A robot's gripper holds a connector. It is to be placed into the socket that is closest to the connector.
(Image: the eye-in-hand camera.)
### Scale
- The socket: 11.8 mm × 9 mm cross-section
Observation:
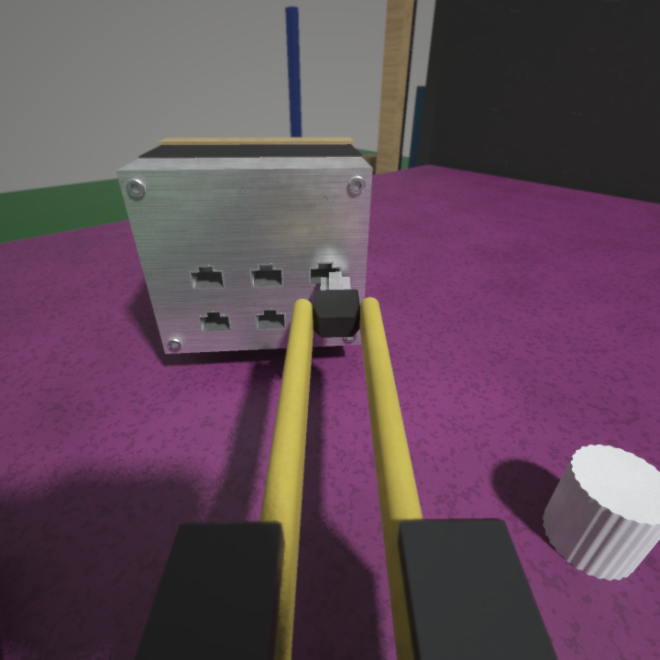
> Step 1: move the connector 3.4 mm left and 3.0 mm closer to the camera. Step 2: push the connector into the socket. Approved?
Not yet. Swing the connector's back end 5 degrees right, pivoting on its tip. Twist it 2 degrees clockwise, as seen from its back end. Then make that move, and guide it straight in.
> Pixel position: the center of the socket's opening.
(325, 276)
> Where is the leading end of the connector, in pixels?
(335, 284)
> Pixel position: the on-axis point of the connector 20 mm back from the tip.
(336, 309)
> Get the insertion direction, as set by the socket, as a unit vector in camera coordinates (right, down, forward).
[-0.09, -0.53, 0.84]
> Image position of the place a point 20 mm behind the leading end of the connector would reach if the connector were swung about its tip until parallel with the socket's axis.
(341, 307)
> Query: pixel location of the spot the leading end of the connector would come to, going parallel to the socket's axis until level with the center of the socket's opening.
(334, 280)
